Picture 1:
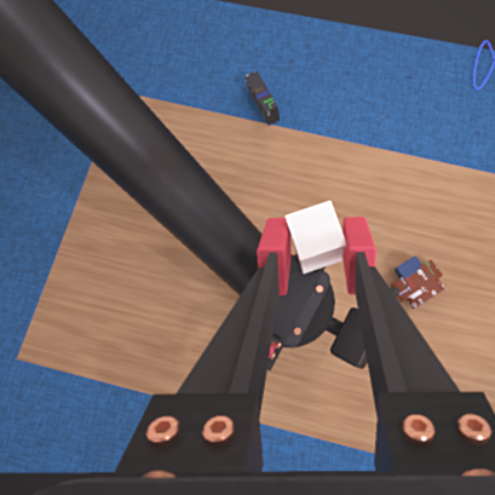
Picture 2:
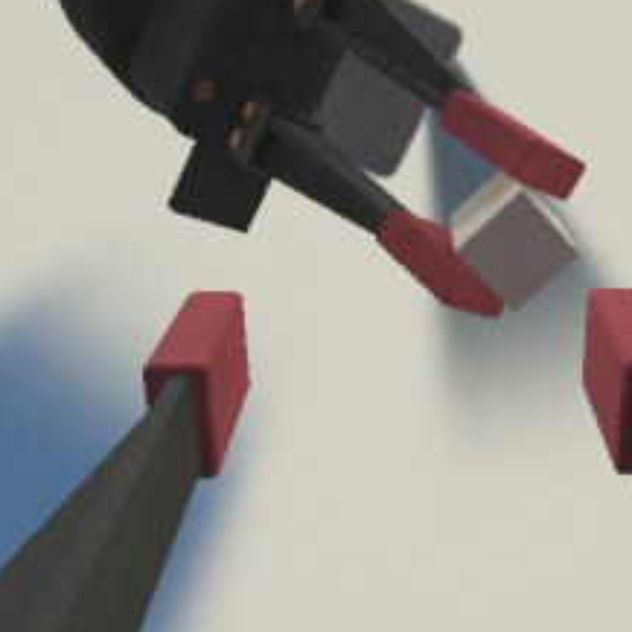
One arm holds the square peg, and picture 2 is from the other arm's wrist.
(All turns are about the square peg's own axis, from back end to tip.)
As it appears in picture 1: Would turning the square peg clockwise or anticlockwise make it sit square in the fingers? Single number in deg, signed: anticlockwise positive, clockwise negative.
-19

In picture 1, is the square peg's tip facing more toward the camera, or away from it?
away

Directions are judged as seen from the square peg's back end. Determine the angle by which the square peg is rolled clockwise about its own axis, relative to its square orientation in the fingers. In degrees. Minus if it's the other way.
-19

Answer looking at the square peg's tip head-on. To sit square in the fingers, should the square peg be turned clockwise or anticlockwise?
anticlockwise
